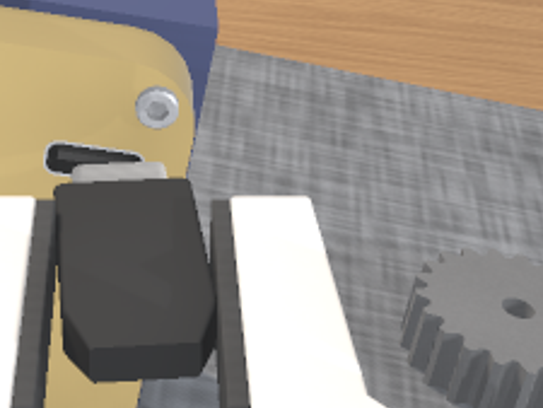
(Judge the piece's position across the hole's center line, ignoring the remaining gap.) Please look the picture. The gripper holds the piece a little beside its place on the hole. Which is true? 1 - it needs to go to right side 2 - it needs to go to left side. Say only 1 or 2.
2
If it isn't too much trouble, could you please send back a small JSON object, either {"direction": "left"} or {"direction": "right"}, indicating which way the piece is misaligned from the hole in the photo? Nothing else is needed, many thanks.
{"direction": "right"}
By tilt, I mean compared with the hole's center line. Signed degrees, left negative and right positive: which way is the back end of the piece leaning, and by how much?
+5°
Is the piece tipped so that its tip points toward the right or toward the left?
Its tip points toward the left.
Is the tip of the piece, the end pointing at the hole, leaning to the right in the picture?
No
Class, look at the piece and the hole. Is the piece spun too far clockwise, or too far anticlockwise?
anticlockwise
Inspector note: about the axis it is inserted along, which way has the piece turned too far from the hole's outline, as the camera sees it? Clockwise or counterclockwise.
counterclockwise
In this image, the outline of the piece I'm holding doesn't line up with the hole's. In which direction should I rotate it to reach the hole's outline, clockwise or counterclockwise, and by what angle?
Clockwise, 10°.
